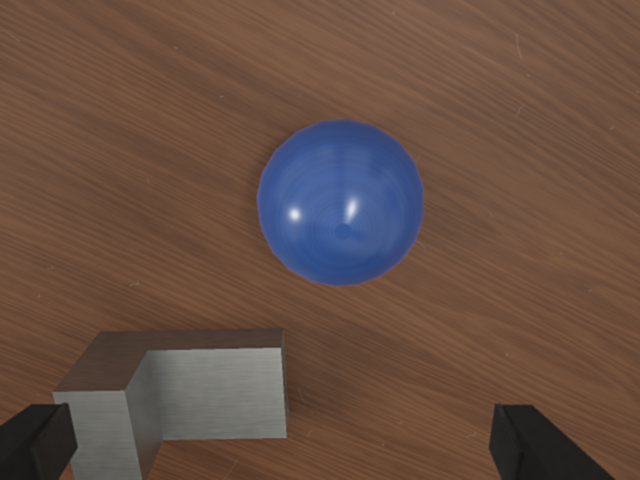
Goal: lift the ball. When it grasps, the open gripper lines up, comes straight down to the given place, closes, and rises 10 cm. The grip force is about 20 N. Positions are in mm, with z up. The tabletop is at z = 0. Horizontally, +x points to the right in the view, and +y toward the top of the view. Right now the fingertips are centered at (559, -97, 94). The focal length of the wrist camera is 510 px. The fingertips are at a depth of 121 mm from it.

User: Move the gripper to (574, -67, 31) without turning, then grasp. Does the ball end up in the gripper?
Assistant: Yes.

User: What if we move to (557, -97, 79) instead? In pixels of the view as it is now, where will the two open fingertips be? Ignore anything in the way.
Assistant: (90, 384) and (463, 385)

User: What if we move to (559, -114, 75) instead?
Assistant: (115, 424) and (462, 424)

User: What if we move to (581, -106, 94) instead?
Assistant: (167, 455) and (574, 456)
